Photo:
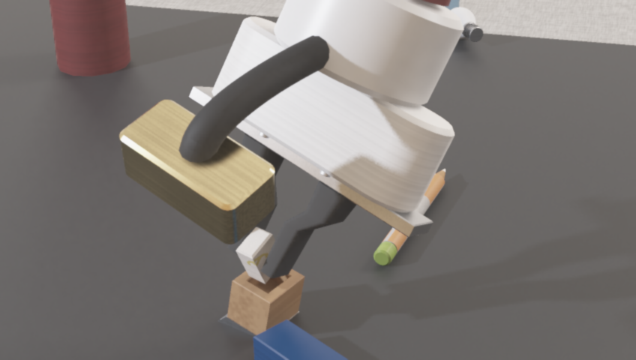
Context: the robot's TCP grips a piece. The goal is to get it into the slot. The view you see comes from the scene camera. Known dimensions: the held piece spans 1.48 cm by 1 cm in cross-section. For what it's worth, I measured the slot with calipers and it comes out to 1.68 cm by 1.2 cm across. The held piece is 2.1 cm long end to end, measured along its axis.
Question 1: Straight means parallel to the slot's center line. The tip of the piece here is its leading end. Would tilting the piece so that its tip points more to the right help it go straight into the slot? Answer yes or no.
no
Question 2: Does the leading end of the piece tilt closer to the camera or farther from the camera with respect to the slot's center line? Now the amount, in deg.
Farther, 17 degrees
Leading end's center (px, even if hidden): [267, 268]
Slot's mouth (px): [269, 278]
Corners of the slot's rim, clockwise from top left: [247, 280], [269, 263], [290, 275], [268, 292]
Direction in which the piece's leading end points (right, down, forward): [0.25, 0.63, 0.74]
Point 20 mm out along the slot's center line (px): [274, 244]
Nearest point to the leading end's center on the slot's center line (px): [270, 270]
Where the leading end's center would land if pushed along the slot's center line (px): [266, 276]
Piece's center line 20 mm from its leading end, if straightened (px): [272, 234]
